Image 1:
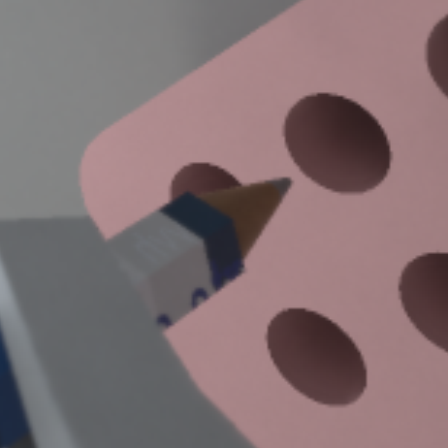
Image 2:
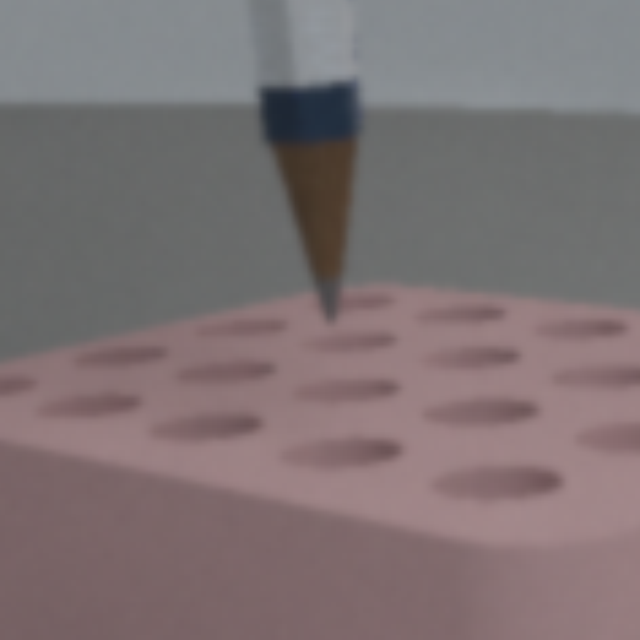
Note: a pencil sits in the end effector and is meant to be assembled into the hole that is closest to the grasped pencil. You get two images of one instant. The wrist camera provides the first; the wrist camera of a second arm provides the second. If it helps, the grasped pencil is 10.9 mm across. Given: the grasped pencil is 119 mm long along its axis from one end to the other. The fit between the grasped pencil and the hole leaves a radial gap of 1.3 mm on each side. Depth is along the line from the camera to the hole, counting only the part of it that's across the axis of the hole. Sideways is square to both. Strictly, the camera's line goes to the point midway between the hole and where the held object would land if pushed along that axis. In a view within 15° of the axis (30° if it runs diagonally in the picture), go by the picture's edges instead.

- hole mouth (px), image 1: (335, 143)
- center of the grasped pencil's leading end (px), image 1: (287, 181)
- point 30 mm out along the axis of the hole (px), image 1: (225, 232)
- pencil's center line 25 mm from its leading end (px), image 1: (172, 258)
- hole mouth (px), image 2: (341, 452)
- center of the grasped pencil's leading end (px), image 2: (331, 321)
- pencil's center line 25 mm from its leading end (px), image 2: (308, 85)
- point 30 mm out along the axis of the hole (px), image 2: (319, 172)
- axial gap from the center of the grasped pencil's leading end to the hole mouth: 14 mm
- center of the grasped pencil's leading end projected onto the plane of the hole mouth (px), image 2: (341, 452)
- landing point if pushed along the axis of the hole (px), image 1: (335, 143)
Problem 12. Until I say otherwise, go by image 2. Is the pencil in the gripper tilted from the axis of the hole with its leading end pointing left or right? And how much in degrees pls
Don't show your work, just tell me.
right, 1 degree
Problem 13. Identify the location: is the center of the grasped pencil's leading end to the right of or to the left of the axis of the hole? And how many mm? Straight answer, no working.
0 mm
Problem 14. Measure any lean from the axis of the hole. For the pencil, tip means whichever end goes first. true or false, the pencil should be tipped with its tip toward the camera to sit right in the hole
true
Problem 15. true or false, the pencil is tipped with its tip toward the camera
false
